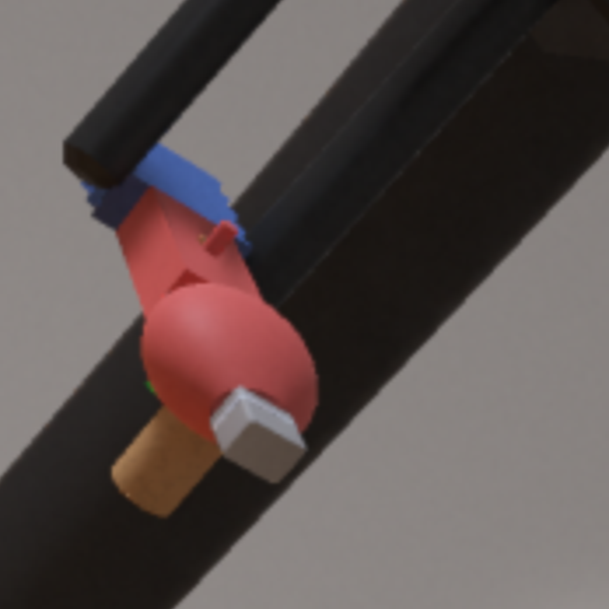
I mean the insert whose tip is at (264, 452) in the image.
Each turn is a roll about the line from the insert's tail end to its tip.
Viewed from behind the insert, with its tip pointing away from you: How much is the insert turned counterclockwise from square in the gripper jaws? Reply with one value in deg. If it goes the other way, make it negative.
-12

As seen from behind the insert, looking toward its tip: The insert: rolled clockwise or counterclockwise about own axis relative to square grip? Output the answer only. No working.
Clockwise

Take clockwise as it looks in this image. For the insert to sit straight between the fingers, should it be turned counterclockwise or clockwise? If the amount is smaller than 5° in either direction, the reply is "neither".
Clockwise

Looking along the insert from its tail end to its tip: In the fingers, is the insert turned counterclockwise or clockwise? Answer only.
Clockwise
